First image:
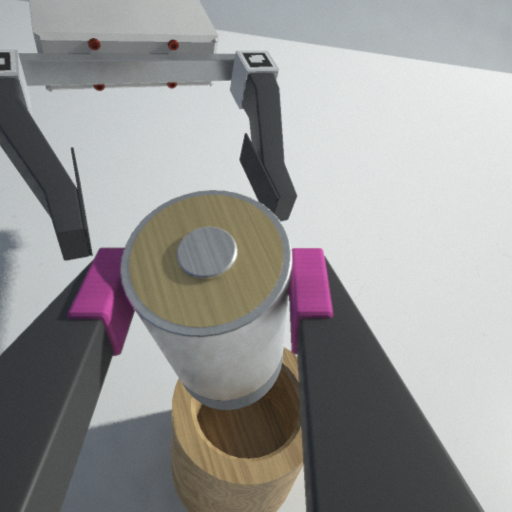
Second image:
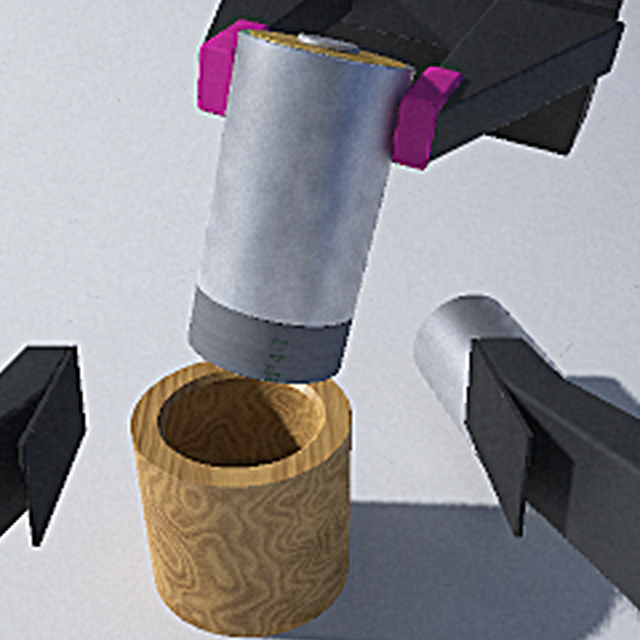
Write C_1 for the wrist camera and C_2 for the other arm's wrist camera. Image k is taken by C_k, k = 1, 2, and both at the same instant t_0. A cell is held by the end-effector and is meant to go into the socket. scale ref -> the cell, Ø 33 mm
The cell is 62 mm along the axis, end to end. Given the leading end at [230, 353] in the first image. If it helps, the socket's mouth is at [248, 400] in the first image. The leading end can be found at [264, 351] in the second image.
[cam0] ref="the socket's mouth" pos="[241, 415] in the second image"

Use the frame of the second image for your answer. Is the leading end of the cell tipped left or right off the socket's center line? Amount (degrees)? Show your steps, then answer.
Leading end at [264, 351]
50 mm back along its center line: [315, 109]
If it were straight, that would be at [253, 115]
The difference has a component of 64.5 px right
At about 5.41 px/mm, that's 64.5 / 5.41 = 11.9 mm
Its top leans asin(11.9 / 50) = 14° that way, so its leading end points left
Answer: 14° left
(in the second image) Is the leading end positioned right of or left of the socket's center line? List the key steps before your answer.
Leading end at [264, 351], socket at [241, 415]
Gap along the axis ≈ 21.4 mm
Pushed straight in, it lands at [268, 431]
Its miss has a component of 26.1 px right
Scale that way ≈ 4.37 px/mm
Offset = 26.1 / 4.37 = 6.0 mm
Answer: right
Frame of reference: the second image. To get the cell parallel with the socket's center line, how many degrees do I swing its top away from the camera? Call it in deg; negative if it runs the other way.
-10
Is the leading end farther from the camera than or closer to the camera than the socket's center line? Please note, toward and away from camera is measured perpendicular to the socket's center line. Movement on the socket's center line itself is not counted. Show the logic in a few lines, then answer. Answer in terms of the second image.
The second image: leading end at [264, 351], socket at [241, 415]
The first image: leading end at [230, 353], socket at [248, 400]
Let g be the gap along the axis, d the offset away from the second image's camera, and s the offset to the right in the second image
s ≈ 6.0 mm
In the second image it looks 13.1 mm out along the axis: 0.81 g + 0.59 d - 0.01 s = 13.1
In the first image it looks 11.7 mm out along the axis: 0.46 g - 0.71 d - 0.53 s = 11.7
Solving: g = 21.4 mm, d = -7.1 mm
Answer: closer
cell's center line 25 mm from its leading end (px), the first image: [223, 323]
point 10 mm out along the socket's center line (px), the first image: [252, 385]
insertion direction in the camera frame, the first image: [-0.17, 0.76, 0.63]
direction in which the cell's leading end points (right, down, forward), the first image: [-0.03, 0.58, 0.81]
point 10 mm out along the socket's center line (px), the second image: [238, 379]
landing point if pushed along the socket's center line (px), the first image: [225, 388]
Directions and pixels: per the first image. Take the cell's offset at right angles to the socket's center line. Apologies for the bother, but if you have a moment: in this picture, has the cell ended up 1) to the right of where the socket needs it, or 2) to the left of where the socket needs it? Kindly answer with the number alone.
2
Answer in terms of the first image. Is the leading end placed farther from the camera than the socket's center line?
yes
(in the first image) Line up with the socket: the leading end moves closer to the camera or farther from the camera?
closer
